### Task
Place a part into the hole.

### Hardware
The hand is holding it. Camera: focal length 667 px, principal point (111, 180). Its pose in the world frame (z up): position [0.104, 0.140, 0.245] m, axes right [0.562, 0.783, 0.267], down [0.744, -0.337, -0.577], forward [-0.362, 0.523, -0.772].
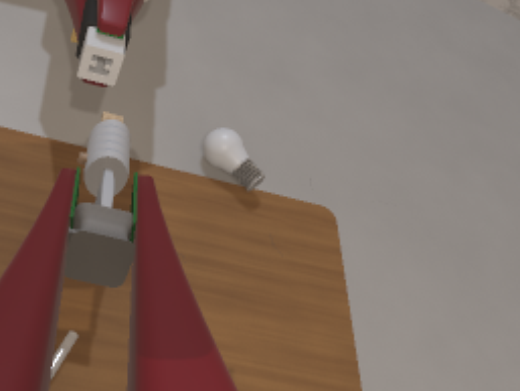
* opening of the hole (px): (100, 65)
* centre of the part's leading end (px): (110, 122)
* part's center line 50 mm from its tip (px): (100, 236)
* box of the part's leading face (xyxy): [98, 111, 123, 133]
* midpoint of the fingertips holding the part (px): (106, 183)
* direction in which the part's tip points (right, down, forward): [0.05, -0.61, 0.79]
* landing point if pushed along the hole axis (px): (115, 72)
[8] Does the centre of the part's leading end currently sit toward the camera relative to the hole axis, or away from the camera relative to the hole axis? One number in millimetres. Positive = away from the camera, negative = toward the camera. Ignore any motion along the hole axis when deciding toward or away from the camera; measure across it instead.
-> 2
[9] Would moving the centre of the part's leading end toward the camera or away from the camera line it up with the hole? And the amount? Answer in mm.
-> toward, 2 mm
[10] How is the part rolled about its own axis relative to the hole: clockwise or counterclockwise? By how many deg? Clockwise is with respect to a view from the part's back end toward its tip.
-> Unclear from this view: probably between 16 degrees clockwise and 13 degrees counterclockwise. A closer look or another angle would help.
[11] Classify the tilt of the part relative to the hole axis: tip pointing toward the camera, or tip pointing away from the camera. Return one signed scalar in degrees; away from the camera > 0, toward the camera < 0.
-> 6
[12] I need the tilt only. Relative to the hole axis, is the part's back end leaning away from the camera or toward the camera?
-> toward
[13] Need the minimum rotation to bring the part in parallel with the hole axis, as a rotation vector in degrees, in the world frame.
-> [4, 4, 1]
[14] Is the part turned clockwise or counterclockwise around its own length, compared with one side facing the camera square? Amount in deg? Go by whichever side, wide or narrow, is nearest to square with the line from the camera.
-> Unclear from this view: somewhere between 32 degrees clockwise and 3 degrees clockwise. I'd look again from closer, or from another side.
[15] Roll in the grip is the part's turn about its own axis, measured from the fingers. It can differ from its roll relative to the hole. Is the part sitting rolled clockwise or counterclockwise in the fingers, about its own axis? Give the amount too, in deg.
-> Can't tell exactly from this view: somewhere between 21 degrees clockwise and 8 degrees counterclockwise. A closer look or another angle would help.
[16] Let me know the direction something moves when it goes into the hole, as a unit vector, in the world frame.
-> [-0.74, 0.65, -0.15]
